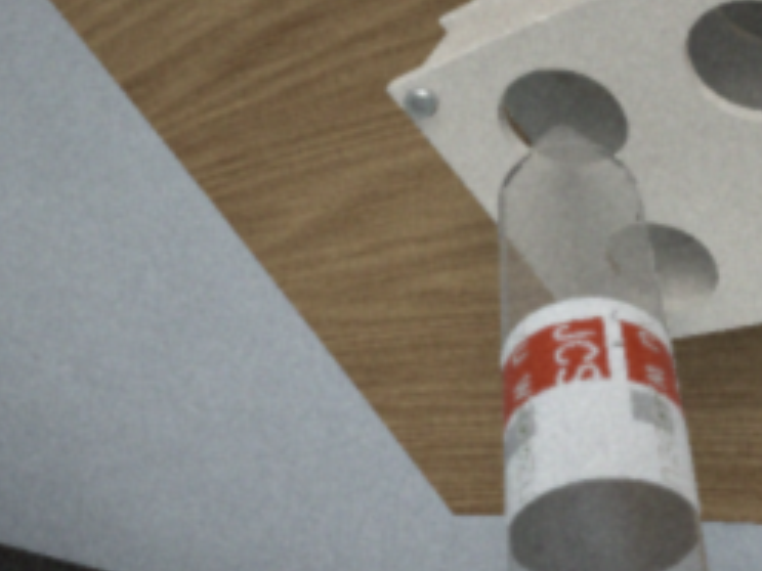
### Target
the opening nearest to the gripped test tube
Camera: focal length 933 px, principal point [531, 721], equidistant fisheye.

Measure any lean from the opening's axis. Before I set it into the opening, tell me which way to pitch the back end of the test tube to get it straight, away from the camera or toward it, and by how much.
Away from the camera by 10°
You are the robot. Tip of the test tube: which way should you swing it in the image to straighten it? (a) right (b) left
a
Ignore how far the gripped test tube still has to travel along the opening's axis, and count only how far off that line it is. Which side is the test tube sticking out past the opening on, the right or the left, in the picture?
right
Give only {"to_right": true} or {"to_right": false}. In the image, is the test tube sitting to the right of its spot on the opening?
{"to_right": true}
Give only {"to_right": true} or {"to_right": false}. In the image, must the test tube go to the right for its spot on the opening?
{"to_right": false}
